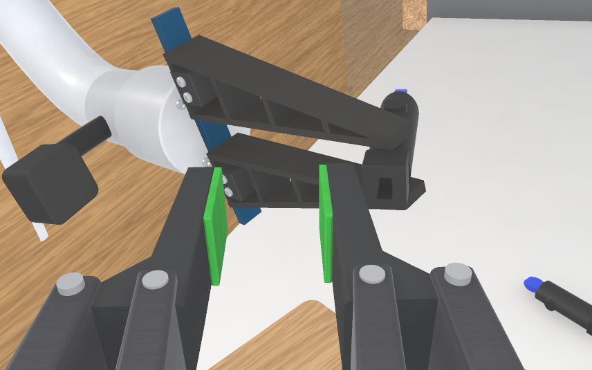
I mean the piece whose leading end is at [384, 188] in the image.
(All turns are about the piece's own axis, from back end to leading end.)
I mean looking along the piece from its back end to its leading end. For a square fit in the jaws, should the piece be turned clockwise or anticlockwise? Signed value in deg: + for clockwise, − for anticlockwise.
+10
